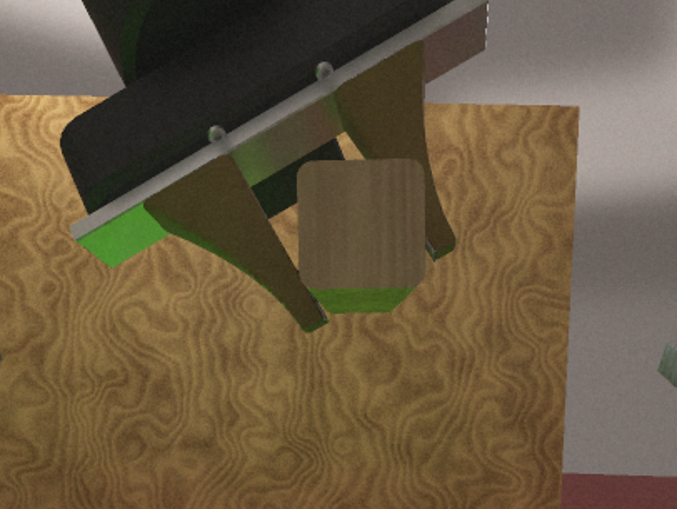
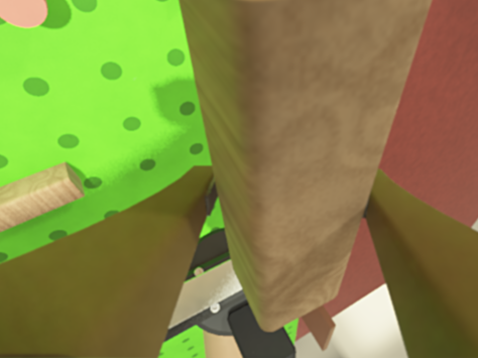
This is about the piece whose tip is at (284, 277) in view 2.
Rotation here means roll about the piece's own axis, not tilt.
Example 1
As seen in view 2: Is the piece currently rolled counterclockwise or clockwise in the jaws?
Counterclockwise
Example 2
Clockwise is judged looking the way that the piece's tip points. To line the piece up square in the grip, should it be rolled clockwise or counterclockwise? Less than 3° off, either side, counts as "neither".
Clockwise
